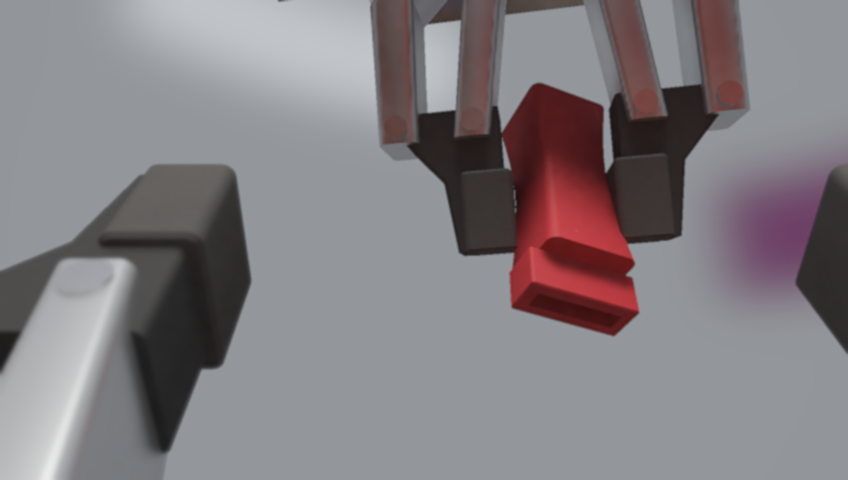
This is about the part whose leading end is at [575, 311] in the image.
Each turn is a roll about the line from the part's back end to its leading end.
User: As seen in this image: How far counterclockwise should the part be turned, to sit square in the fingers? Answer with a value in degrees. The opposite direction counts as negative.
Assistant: 31

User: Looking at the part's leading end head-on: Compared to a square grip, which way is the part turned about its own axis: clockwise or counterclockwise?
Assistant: clockwise
